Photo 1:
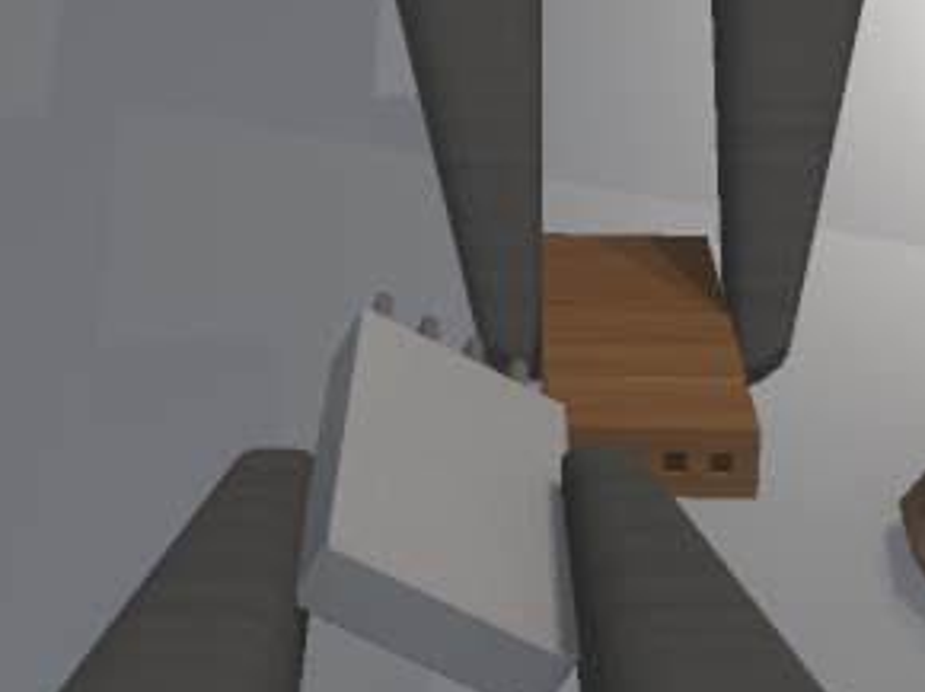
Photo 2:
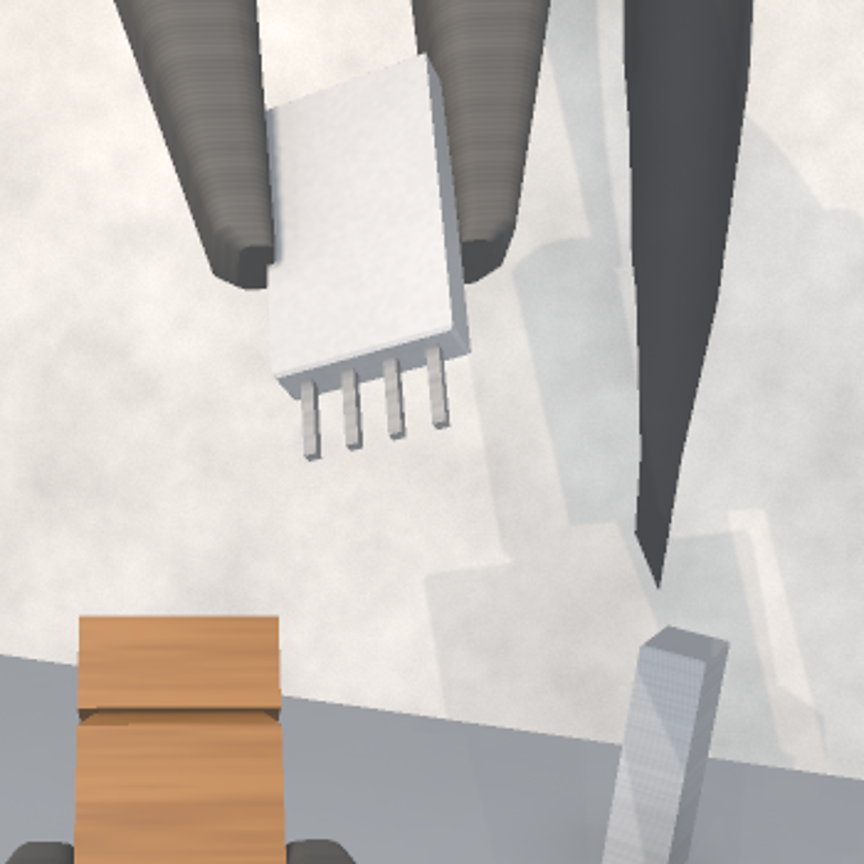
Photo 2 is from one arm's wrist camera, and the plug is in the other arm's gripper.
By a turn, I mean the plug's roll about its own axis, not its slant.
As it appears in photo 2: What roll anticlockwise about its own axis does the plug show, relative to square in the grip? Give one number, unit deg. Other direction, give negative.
28.3
